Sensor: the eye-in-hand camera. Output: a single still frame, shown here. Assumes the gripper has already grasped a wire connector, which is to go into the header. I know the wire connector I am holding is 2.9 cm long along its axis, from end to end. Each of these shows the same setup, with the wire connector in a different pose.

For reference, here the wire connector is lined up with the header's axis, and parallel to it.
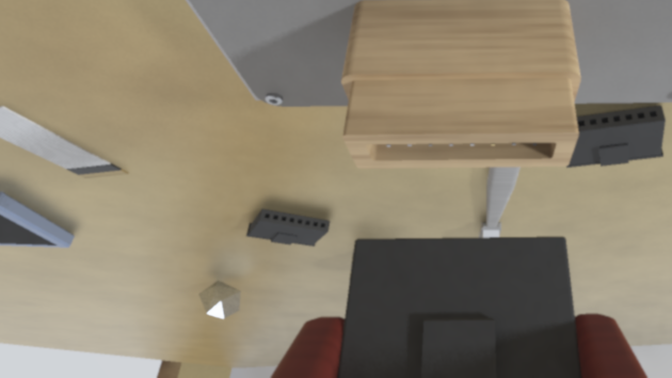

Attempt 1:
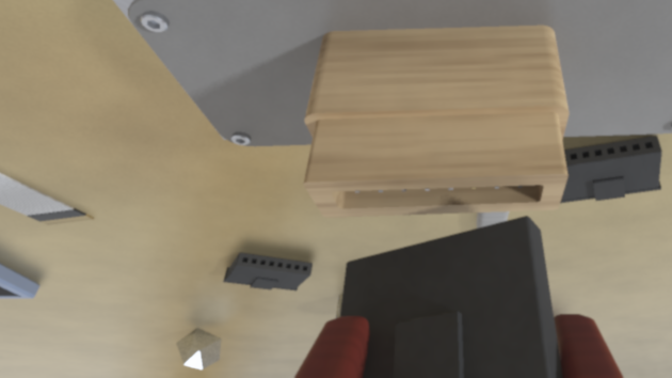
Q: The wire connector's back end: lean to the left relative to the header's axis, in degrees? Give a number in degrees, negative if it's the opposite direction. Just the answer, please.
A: -1.1

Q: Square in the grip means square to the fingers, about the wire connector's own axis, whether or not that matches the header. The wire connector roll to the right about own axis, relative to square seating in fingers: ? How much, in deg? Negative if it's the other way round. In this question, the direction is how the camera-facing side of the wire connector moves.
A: -24.5

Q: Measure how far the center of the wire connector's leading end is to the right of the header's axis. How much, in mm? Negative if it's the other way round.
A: 0

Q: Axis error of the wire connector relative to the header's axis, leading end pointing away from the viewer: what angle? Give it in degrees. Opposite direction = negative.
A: 3.4
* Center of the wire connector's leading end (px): (440, 245)
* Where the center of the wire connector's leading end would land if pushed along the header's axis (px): (440, 211)

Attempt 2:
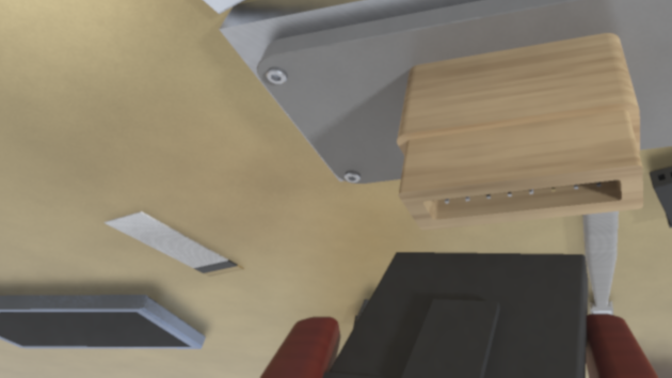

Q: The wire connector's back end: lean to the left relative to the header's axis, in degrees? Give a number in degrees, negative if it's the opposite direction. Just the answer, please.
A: 10.9

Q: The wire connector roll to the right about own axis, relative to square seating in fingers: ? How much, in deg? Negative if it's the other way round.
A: -9.9

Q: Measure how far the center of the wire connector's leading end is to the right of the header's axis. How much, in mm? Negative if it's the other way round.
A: -6

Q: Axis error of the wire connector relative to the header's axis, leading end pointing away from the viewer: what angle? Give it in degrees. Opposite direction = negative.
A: 23.8
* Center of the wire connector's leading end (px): (487, 266)
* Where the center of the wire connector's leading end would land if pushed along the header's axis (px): (488, 222)

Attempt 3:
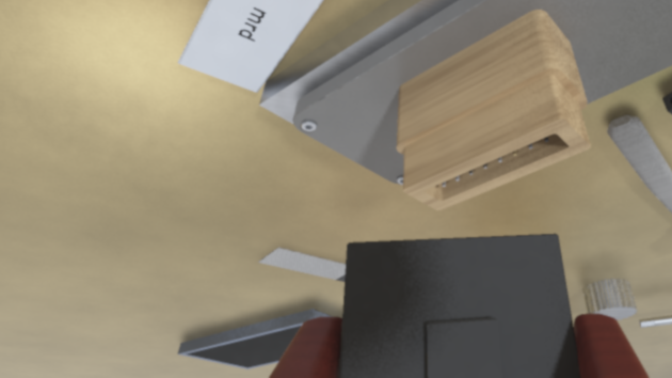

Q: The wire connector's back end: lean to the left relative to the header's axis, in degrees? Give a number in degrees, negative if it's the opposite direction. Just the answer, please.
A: 0.0

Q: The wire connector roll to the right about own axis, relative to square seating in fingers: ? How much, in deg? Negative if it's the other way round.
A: 8.3

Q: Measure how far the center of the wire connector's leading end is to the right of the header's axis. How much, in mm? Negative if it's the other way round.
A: -9

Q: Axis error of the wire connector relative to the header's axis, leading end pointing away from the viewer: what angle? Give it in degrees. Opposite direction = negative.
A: -9.6
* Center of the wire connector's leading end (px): (454, 242)
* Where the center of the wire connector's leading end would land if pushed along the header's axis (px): (449, 131)

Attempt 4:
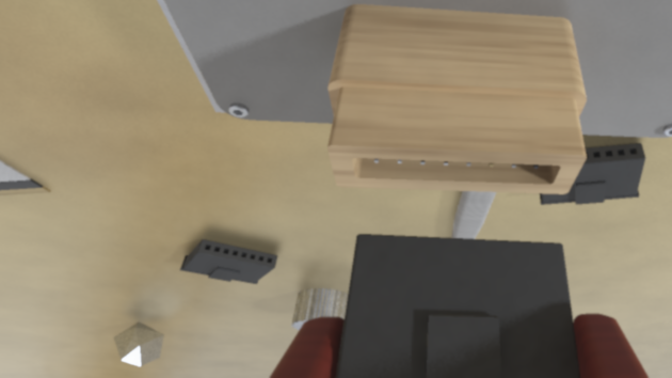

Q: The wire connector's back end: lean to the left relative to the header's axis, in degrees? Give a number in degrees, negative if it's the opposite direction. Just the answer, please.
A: 0.1

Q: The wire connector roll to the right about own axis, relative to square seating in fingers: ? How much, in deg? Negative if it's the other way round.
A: 9.2

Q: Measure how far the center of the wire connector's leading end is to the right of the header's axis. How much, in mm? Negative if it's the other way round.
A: 1

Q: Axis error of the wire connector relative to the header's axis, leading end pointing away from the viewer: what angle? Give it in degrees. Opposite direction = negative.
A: 1.0
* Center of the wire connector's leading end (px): (460, 245)
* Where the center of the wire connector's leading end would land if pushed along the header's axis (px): (460, 192)

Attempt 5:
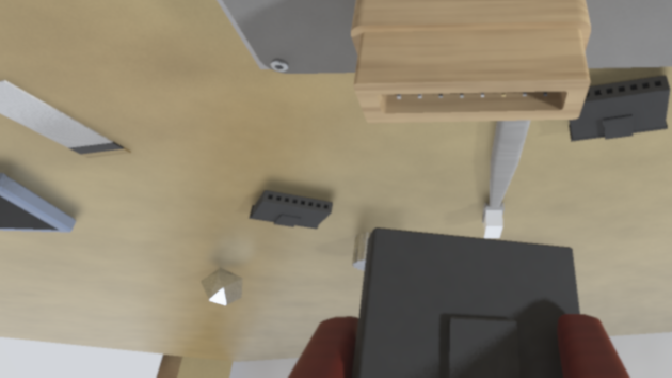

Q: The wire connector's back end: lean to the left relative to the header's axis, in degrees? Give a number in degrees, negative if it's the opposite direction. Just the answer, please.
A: 0.5

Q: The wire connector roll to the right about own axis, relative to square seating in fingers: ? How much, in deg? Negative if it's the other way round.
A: 19.9

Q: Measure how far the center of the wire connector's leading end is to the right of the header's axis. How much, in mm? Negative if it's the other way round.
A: 0

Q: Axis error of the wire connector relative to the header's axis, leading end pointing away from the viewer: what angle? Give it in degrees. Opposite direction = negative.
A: 0.4
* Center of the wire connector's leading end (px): (473, 242)
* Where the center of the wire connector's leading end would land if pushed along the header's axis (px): (471, 116)

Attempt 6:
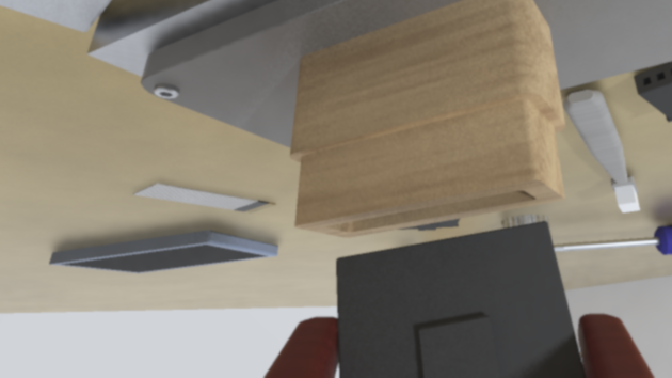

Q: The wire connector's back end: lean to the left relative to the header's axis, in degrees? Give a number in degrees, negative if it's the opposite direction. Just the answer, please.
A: -5.7

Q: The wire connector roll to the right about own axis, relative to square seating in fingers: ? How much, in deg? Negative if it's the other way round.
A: -0.1

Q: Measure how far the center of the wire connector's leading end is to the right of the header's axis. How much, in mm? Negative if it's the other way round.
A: 3

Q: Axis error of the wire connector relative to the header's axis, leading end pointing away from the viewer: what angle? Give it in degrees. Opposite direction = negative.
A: 3.6
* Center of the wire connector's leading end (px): (444, 243)
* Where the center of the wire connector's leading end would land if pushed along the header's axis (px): (443, 220)

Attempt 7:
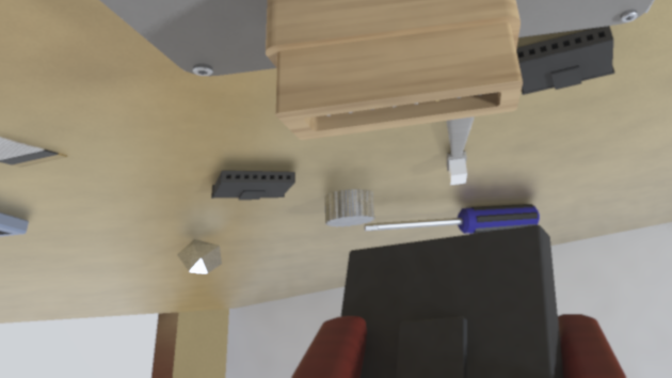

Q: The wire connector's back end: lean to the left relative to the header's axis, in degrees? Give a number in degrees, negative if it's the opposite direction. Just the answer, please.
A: 8.5

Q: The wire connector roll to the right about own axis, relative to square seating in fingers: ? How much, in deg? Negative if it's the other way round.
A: -21.3

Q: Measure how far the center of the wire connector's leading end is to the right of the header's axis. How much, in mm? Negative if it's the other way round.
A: 5

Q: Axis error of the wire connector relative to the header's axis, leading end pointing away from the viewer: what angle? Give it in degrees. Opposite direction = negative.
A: 9.1
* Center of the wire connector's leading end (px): (446, 243)
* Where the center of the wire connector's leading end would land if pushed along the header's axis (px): (430, 115)
